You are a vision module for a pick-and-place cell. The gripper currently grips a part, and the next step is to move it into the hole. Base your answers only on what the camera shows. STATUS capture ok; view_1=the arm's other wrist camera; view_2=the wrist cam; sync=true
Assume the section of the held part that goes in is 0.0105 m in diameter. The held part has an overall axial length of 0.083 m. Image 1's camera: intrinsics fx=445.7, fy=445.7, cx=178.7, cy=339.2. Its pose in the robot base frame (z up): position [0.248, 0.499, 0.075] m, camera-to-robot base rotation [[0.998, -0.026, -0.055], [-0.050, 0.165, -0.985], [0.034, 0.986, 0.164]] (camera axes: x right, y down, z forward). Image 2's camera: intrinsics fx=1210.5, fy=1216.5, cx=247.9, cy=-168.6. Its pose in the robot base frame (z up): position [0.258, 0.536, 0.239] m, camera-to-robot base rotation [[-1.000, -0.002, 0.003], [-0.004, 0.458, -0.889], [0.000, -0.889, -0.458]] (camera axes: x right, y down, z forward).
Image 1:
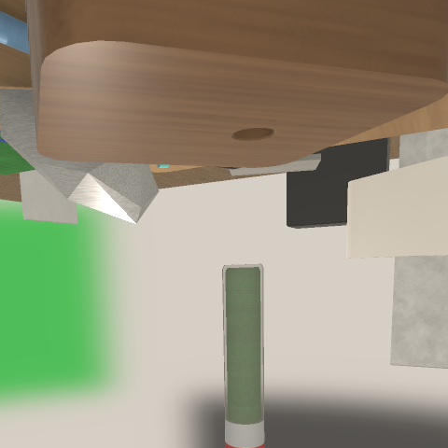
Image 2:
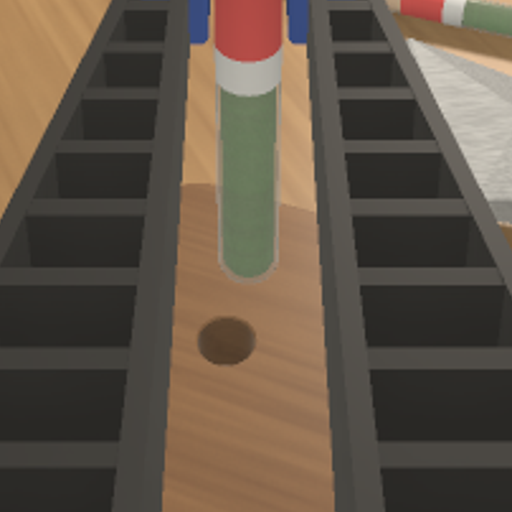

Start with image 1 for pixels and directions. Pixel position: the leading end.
[242, 264]
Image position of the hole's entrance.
[253, 134]
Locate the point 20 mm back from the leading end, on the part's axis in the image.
[243, 341]
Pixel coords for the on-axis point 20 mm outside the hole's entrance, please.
[253, 210]
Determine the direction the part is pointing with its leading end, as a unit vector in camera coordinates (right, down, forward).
[-0.03, -0.99, -0.16]
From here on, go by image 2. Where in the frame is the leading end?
[248, 262]
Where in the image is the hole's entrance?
[226, 340]
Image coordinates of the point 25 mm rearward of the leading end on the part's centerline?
[248, 152]
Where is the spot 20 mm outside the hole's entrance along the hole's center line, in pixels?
[225, 266]
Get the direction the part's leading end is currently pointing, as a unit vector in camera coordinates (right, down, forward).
[0.00, 0.89, 0.46]
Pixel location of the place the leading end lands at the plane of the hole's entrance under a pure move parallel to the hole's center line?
[248, 397]
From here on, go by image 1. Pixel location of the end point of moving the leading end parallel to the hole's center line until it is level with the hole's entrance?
[241, 120]
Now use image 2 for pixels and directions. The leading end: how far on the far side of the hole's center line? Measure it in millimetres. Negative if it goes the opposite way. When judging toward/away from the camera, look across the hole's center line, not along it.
-12.9
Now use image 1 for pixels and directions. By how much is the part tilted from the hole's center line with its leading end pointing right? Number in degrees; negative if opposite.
0
